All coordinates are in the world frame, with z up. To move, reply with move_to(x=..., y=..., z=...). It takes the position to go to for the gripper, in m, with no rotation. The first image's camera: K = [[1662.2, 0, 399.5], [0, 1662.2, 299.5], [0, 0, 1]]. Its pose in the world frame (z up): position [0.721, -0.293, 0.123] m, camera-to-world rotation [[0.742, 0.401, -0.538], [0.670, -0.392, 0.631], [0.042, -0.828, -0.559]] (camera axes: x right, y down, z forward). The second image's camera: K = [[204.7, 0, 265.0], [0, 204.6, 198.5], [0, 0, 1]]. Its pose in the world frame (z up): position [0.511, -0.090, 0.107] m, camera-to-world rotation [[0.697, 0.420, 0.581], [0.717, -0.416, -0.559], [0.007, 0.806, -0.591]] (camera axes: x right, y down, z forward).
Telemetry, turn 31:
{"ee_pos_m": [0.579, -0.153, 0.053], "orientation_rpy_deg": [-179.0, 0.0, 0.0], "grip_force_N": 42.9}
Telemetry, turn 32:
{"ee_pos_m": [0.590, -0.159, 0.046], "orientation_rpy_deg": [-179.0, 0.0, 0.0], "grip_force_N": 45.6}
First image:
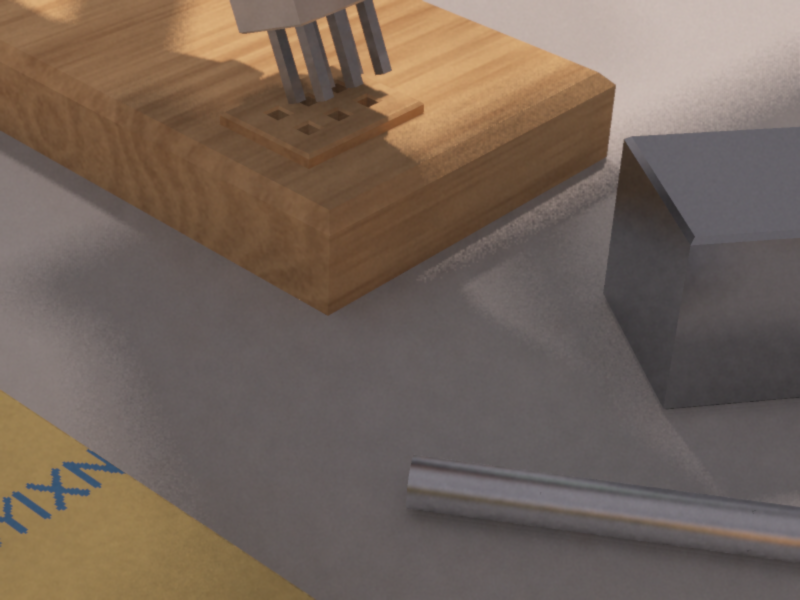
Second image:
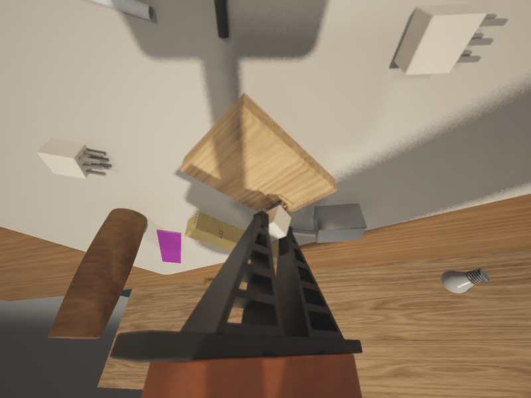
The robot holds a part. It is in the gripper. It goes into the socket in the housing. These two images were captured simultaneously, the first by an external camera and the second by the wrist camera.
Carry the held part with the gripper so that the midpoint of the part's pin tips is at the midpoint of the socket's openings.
move_to(x=0.590, y=-0.162, z=0.045)
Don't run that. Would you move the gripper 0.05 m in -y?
move_to(x=0.590, y=-0.209, z=0.046)
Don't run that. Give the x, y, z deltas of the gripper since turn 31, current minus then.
[0.011, -0.006, -0.007]
